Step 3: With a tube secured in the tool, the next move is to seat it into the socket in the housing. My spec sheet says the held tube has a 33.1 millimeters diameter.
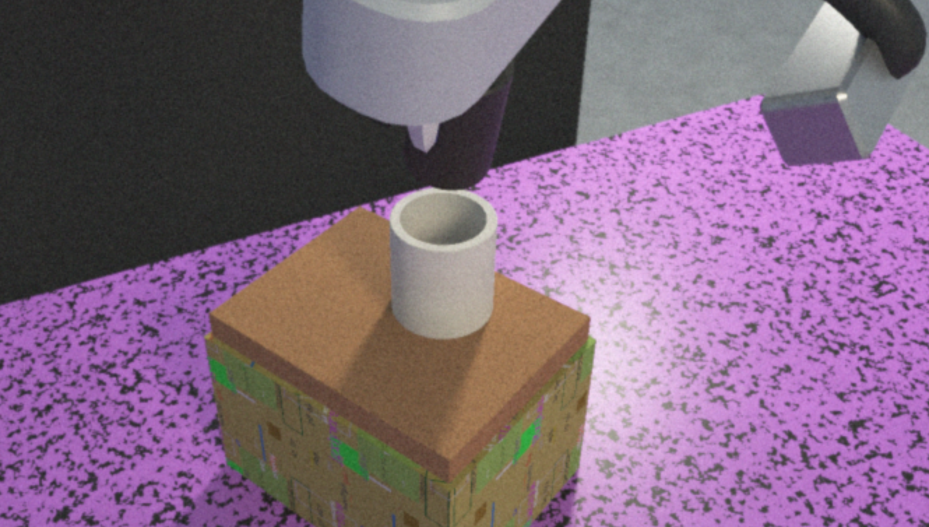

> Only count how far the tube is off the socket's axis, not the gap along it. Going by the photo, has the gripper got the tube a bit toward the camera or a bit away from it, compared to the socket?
A bit toward the camera, 1.7 mm.
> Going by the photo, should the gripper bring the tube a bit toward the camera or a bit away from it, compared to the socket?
A bit away from the camera, 1.7 mm.
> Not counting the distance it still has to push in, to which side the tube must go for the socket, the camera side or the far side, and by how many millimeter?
To the far side, 1.7 mm.
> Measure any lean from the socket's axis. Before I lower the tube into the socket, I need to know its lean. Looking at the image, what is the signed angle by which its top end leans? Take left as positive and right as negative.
-6°
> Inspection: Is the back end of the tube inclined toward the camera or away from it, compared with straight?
The back end is inclined 16° toward the camera.
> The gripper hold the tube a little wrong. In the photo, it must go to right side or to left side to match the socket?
Left side
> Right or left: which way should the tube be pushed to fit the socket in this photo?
It should be pushed to the left.
